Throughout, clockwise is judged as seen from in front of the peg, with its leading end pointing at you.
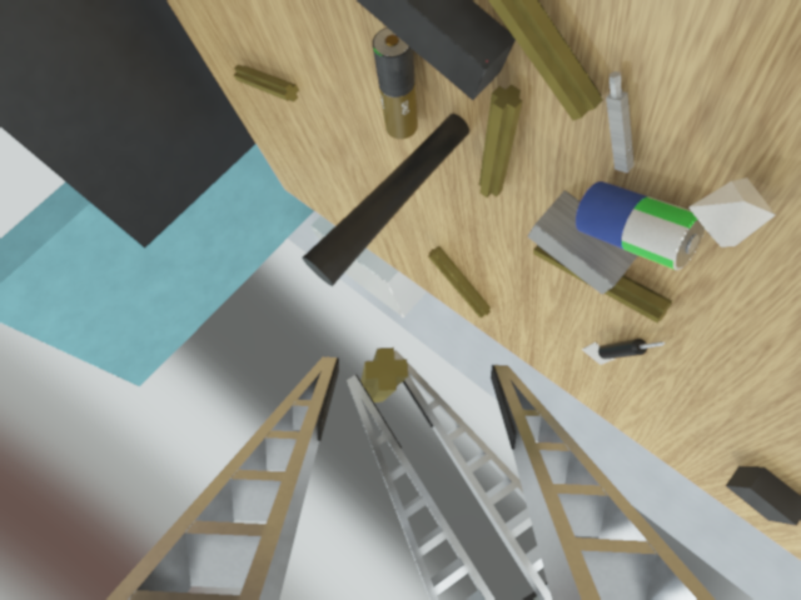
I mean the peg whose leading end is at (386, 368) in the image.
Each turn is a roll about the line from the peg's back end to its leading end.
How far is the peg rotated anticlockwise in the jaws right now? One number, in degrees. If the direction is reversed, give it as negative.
-29
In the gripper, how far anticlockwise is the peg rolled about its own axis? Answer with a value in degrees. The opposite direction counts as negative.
-29
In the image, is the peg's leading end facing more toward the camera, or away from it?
Toward
